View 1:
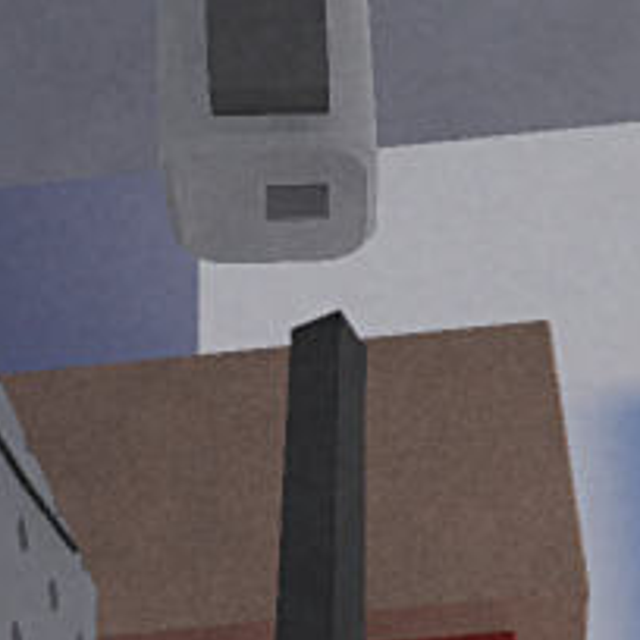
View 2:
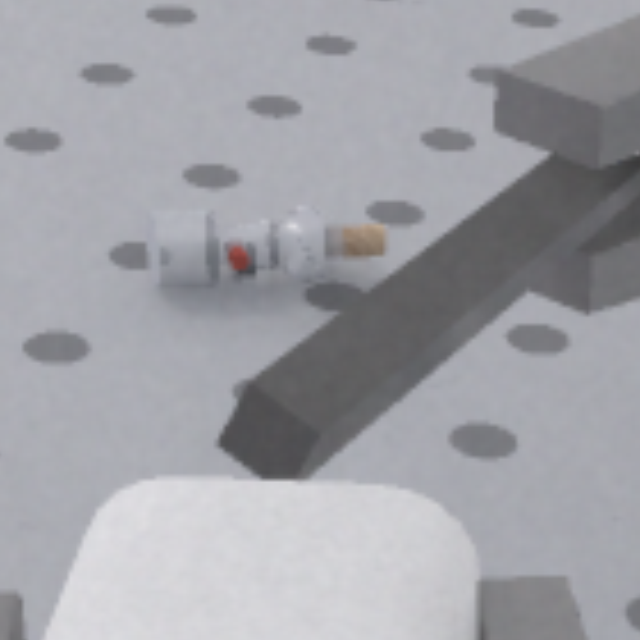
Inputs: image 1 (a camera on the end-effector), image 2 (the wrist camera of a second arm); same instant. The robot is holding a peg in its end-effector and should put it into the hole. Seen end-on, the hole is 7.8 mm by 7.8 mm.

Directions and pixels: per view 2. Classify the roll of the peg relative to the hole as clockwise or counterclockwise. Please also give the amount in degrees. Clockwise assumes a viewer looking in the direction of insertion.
27.6° counterclockwise
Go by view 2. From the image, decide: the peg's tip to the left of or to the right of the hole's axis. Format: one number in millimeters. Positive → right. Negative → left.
-5.5
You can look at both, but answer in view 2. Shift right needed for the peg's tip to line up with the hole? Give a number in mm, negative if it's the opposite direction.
5.5
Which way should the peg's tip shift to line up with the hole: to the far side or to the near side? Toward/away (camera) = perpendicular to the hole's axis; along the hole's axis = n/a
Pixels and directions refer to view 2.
far side
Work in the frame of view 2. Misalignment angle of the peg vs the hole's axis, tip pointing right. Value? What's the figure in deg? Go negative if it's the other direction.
-21.2
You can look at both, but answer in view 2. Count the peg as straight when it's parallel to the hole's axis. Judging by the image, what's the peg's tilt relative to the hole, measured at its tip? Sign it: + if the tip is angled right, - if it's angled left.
-21.2°
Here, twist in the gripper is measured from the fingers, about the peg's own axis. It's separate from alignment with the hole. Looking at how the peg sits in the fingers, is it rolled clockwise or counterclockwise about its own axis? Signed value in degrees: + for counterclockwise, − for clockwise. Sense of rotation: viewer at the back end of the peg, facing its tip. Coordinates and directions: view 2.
26.1
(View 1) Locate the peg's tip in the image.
(328,338)
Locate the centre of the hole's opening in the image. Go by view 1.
(295,203)
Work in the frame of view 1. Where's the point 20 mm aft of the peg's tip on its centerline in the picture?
(325,449)
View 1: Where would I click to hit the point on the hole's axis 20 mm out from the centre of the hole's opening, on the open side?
(302,344)
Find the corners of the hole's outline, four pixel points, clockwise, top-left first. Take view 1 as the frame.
(263,187), (326,185), (326,219), (265,221)
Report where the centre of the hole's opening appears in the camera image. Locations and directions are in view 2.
(301,595)
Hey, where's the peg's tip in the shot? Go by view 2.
(267,439)
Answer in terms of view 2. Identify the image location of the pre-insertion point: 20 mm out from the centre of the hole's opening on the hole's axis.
(334,458)
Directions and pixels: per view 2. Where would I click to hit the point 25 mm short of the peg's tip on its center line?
(409,326)
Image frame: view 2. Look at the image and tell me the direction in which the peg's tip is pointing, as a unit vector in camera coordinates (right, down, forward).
[-0.44, 0.41, -0.80]
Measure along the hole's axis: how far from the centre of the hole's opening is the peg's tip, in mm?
16.8 mm
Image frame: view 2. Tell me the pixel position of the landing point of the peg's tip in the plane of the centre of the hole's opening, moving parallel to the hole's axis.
(234,553)
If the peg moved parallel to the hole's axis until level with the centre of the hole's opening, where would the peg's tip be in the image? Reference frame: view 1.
(322,223)
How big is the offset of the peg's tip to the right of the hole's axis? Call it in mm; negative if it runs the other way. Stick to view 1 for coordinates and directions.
3.4
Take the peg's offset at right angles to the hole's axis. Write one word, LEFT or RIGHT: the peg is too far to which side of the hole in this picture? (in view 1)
RIGHT
